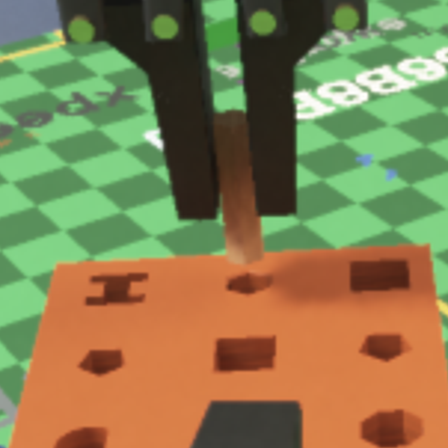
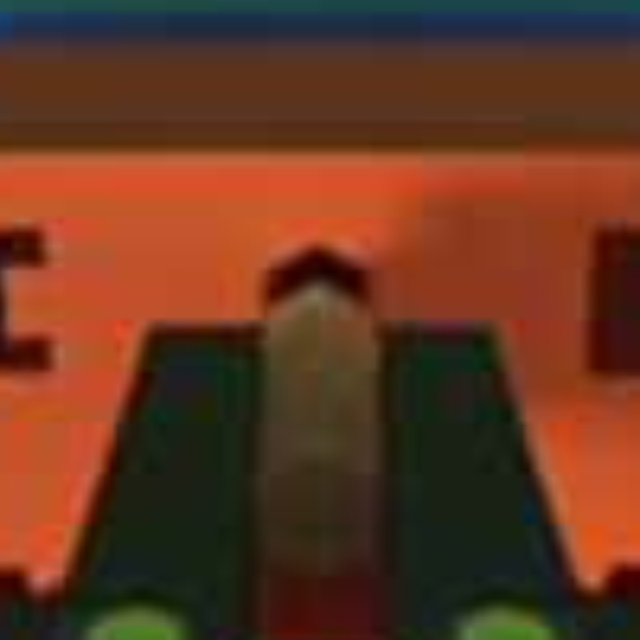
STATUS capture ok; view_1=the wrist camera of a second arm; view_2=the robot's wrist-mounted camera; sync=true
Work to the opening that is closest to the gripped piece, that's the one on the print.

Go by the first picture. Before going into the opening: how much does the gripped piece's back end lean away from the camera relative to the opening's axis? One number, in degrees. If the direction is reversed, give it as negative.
0

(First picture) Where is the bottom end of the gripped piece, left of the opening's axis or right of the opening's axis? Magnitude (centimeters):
0.0 cm

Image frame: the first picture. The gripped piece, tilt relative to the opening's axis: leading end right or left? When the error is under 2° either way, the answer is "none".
none

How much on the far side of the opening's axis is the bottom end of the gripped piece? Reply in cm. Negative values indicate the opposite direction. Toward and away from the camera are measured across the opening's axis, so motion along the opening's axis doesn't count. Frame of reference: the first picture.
0.0
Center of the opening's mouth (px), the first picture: (248, 282)
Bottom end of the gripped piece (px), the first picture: (245, 255)
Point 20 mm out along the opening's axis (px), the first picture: (240, 199)
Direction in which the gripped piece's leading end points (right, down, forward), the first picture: [0.02, 0.82, 0.57]
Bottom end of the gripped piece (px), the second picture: (318, 337)
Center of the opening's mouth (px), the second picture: (319, 302)
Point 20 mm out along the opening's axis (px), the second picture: (318, 398)
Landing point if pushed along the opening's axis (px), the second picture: (318, 306)
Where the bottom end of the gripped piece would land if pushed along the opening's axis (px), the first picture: (248, 282)
